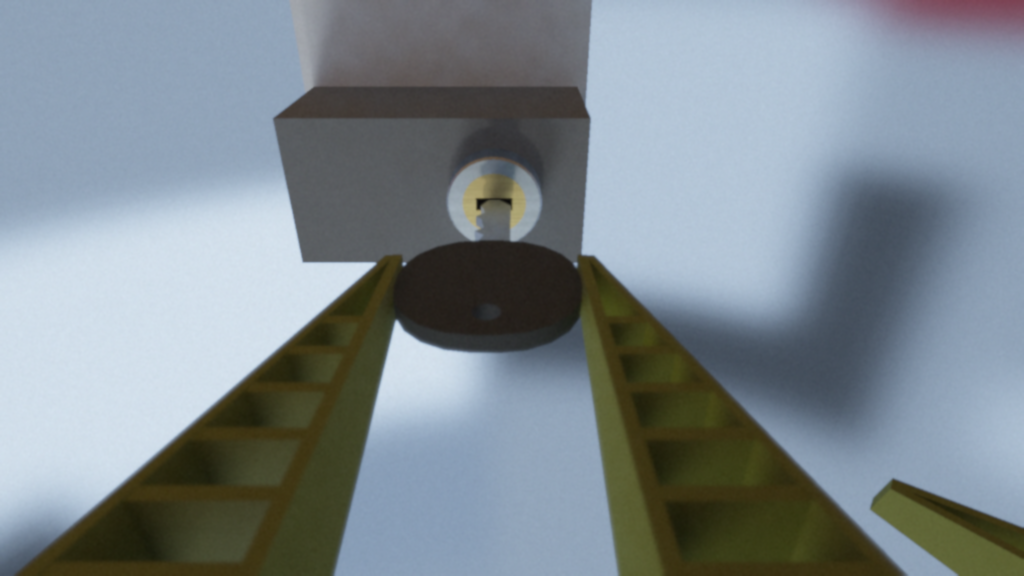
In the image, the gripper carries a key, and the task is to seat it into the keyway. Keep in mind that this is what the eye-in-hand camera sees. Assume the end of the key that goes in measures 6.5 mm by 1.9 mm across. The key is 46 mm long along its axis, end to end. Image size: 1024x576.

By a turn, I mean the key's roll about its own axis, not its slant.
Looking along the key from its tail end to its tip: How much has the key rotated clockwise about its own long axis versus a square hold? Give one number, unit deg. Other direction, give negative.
0
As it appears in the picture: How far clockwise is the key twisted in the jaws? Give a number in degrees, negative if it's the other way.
0
